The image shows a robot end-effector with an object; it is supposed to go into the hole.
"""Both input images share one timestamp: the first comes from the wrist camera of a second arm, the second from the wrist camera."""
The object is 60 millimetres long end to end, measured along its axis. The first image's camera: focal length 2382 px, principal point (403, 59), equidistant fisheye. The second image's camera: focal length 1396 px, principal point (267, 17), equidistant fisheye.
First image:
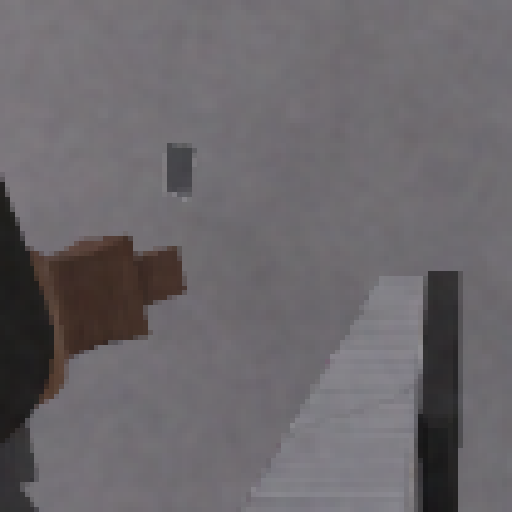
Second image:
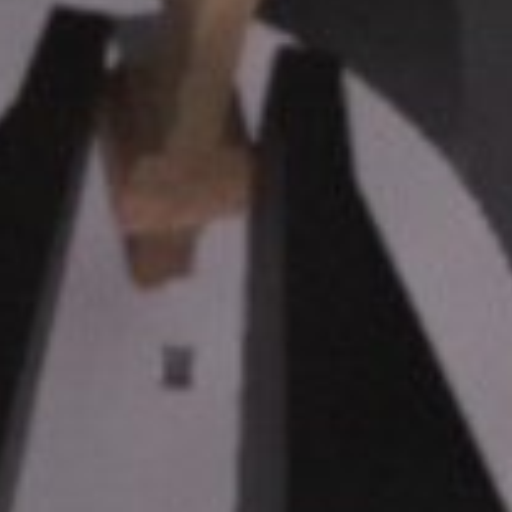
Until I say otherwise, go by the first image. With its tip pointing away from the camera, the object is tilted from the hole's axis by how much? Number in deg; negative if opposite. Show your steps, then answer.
Tip at (172, 270)
10 mm back along its center line: (102, 291)
If it were straight, that would be at (102, 291)
The difference has a component of 0.2 px closer to the camera
At about 8.21 px/mm, that's 0.2 / 8.21 = 0.0 mm
Its tail end leans asin(0.0 / 10) = 0° that way
So: 0

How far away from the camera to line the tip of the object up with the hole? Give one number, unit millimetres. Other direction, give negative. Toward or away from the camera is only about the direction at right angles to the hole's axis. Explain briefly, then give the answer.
The first image: tip at (172, 270), hole at (179, 171)
The second image: tip at (146, 272), hole at (177, 366)
Let g be the gap along the axis, d the offset away from the first image's camera, and s the offset downward in the first image
s ≈ 8.7 mm
In the first image it looks 2.9 mm out along the axis: 0.65 g + 0.76 d - 0.02 s = 2.9
In the second image it looks -5.8 mm across the axis (right is positive): 0.82 d - 0.57 s = -5.8
Solving: g = 5.9 mm, d = -1.0 mm
So: 1.0

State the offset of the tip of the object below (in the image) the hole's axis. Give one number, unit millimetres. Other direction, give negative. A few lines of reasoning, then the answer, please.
Tip at (172, 270), hole at (179, 171)
Gap along the axis ≈ 6.0 mm
Pushed straight in, it lands at (212, 258)
Its miss has a component of 92.7 px down in the image
Scale that way ≈ 10.6 px/mm
Offset = 92.7 / 10.6 = 8.7 mm
So: 8.7

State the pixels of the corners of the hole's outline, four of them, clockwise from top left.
(167, 143), (192, 148), (191, 198), (166, 193)

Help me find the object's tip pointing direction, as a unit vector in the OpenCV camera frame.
[0.55, -0.12, 0.83]

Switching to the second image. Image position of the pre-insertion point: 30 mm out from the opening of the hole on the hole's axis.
(214, 246)

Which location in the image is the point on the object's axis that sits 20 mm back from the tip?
(165, 183)

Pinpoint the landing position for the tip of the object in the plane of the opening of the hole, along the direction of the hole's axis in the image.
(141, 295)

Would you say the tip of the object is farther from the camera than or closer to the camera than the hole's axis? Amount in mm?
6.9 mm farther

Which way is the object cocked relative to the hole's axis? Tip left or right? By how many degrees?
0°
